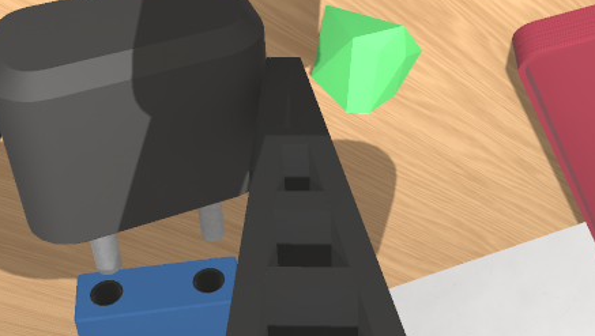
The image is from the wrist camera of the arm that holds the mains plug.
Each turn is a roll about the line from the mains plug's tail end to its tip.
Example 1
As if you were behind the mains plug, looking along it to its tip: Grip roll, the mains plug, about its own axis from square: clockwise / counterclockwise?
Counterclockwise

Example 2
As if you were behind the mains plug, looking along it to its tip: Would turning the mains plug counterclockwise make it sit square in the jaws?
No
